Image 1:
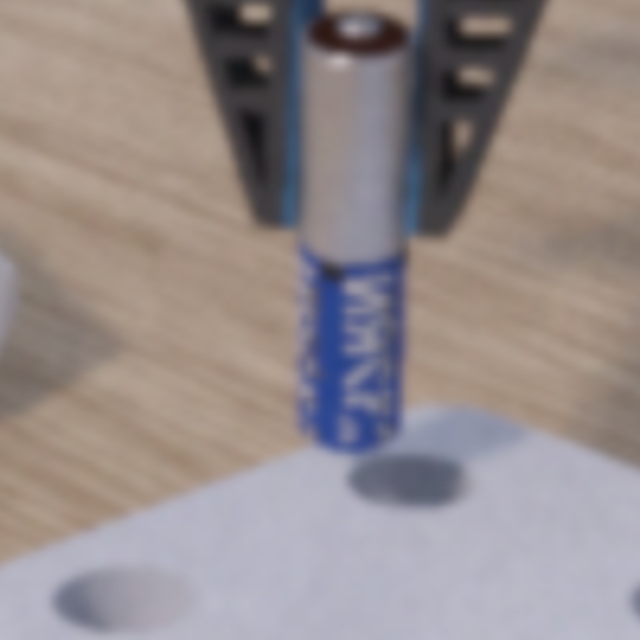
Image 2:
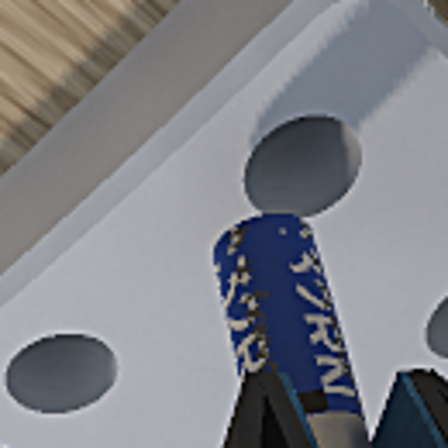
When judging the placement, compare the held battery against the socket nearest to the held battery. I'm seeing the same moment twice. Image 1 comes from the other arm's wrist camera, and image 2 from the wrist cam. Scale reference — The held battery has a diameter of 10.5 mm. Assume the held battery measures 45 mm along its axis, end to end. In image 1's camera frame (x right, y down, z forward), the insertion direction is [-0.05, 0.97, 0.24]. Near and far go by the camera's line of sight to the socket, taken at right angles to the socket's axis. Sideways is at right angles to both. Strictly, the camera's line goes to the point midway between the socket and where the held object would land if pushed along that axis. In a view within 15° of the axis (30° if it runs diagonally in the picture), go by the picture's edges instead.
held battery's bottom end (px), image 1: [349, 424]
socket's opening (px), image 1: [411, 481]
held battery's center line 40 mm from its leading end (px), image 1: [357, 71]
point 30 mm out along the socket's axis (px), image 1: [422, 198]
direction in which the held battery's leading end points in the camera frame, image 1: [-0.06, 0.89, 0.46]
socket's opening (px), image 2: [303, 169]
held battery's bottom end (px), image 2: [261, 243]
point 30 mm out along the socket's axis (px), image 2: [399, 372]
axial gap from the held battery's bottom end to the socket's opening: 7.3 mm
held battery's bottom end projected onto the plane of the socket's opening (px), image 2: [243, 199]
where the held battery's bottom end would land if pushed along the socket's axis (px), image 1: [347, 493]
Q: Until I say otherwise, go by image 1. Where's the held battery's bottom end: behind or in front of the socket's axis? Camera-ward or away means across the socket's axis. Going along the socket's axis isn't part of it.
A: in front
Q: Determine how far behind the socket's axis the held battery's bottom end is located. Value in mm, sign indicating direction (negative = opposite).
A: -3.2
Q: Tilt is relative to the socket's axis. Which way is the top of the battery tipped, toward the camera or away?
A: toward
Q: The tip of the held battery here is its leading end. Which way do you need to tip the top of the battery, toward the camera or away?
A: away
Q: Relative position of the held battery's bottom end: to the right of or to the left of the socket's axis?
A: left
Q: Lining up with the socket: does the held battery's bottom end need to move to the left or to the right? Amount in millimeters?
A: right, 6.4 mm
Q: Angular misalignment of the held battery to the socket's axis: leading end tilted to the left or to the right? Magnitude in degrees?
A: right, 0.3 degrees
